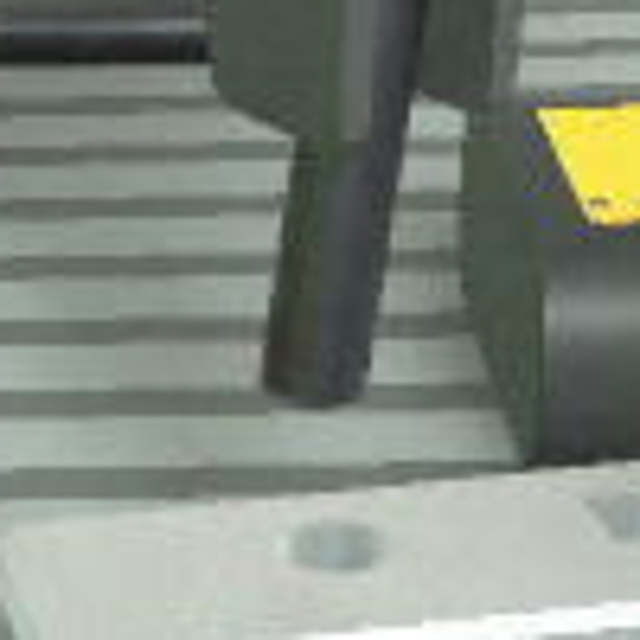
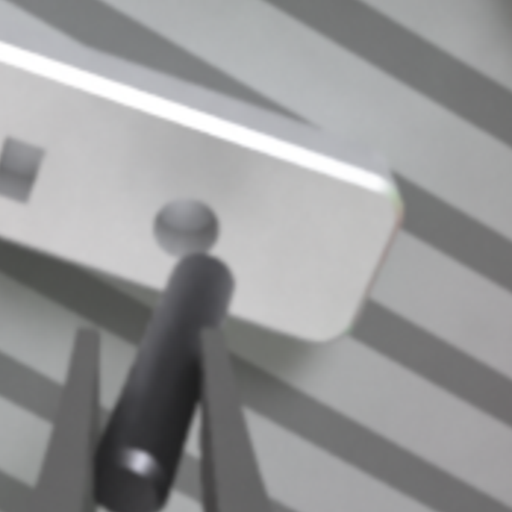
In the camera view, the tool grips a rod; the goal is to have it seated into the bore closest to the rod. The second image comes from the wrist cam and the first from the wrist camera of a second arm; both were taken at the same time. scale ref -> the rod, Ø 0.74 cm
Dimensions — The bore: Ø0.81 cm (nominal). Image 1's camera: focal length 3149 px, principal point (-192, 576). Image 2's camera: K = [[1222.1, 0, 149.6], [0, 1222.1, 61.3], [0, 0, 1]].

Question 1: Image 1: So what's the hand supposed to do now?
Tilt the rod's back end 7° to the left and 8° nearer to the camera, pivoting on its tip. Move the rod 2.2 mm to the right and 0.8 mm further from the camera. Then slide it straight in.
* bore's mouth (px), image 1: (336, 546)
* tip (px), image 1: (309, 402)
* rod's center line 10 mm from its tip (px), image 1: (331, 260)
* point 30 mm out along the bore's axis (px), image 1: (350, 138)
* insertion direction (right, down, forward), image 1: [0.04, 0.90, 0.44]
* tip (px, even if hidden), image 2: (204, 277)
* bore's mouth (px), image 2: (186, 229)
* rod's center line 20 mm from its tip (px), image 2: (167, 378)
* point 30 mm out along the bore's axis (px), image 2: (181, 359)
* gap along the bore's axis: 11.3 mm
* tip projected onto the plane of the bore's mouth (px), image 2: (204, 234)
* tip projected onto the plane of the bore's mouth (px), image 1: (305, 550)

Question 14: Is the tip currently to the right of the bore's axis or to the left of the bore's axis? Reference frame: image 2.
right

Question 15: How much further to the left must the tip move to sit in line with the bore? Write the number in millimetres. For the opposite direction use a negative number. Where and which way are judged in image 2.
2.2

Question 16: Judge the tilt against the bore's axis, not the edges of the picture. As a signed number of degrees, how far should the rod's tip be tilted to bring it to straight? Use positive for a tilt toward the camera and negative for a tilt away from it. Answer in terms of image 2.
-3°

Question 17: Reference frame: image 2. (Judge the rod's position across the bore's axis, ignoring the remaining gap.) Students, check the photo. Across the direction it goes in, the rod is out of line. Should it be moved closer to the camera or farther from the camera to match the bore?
Closer

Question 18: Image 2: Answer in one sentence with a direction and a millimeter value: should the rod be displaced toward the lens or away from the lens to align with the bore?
It should be displaced 0.7 mm toward the lens.
